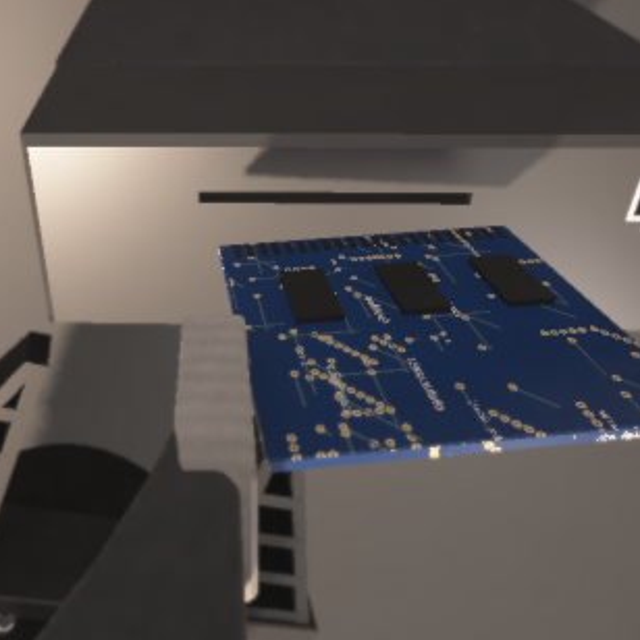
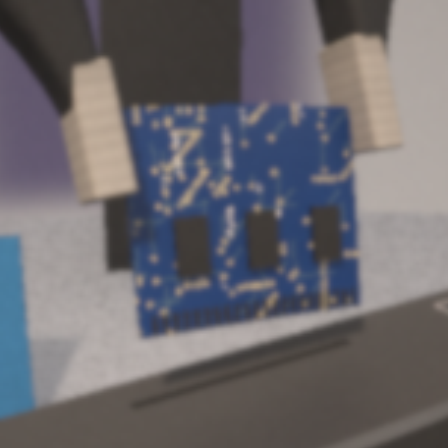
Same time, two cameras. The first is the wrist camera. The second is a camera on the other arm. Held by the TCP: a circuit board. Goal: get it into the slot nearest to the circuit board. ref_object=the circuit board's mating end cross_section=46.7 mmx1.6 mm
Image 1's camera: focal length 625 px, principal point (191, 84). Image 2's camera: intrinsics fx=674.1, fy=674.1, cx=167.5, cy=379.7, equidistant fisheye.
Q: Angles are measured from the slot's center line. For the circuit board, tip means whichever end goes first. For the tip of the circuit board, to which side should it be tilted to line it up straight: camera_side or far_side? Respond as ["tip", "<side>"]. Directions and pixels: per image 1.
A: ["tip", "camera_side"]

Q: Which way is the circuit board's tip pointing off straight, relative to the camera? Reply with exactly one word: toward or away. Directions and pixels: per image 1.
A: away

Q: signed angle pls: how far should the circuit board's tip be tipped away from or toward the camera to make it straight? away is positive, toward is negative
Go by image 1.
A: -7.4°

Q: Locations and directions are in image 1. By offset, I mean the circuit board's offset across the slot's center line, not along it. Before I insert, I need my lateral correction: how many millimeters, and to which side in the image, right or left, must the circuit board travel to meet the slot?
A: 3 mm, left

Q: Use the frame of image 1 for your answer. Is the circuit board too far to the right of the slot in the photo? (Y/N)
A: Y

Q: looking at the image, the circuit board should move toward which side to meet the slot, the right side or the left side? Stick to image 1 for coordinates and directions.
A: the left side

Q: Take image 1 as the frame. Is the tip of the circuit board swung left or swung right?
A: It's swung left.

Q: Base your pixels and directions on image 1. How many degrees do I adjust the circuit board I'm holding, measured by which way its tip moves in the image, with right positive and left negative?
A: 9.3°

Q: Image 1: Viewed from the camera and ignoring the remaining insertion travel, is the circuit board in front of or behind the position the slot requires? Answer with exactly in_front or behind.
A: behind

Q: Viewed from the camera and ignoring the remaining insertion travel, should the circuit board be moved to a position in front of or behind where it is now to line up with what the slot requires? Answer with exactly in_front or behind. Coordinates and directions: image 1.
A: in_front
